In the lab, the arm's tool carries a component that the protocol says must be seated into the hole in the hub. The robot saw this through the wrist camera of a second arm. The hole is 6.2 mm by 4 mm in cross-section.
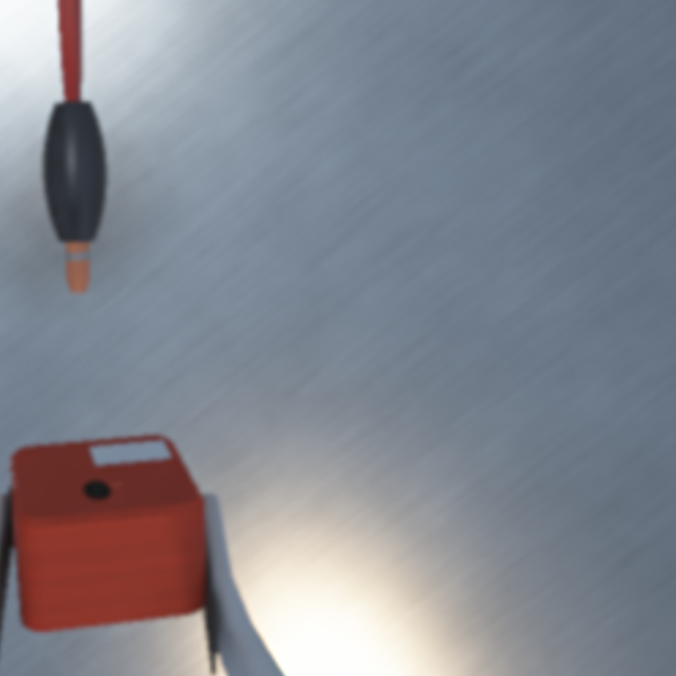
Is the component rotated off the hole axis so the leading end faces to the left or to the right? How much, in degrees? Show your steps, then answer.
Leading end at [78, 291]
30 mm back along its center line: [71, 63]
If it were straight, that would be at [69, 62]
The difference has a component of 1.7 px to the right
At about 7.74 px/mm, that's 1.7 / 7.74 = 0.2 mm
Its rear end leans asin(0.2 / 30) = 0° that way
=> 0°
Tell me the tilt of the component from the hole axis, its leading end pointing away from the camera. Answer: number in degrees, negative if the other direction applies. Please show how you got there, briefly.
If it were straight, the component would be seen about 76° from end-on
It's seen about 81° from end-on
Its rear end leans 81 - 76 = 5° further from the camera, so its leading end points nearer to the camera
=> -5
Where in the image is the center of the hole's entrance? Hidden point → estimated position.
[97, 490]
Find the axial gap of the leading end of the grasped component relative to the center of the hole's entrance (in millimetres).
29.0 mm
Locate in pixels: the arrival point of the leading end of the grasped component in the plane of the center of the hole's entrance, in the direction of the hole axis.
[86, 493]
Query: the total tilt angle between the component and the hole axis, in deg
5°
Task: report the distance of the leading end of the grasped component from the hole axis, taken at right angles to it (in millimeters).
1.8 mm
